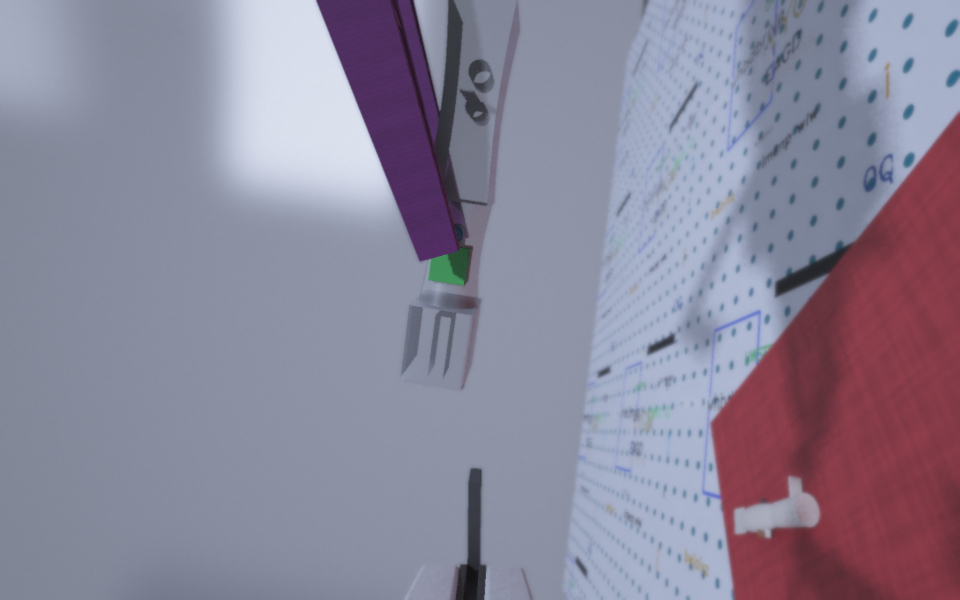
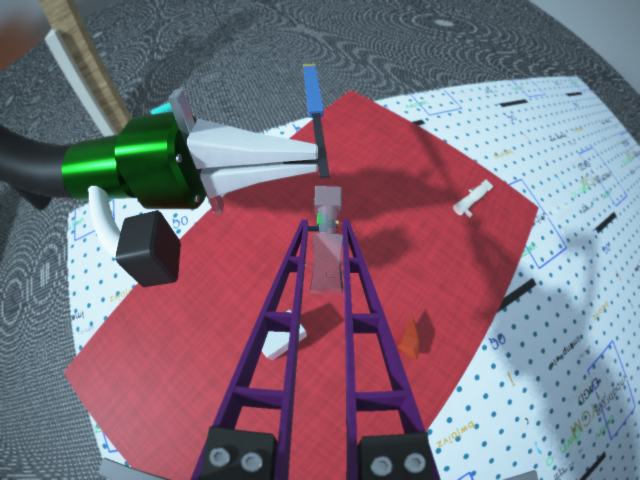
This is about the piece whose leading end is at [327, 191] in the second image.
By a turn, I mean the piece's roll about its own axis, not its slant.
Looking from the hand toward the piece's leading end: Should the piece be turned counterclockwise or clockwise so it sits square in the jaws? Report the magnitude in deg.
Counterclockwise, 3°
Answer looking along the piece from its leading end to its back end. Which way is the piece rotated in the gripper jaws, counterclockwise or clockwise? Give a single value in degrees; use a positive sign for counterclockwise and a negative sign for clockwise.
3
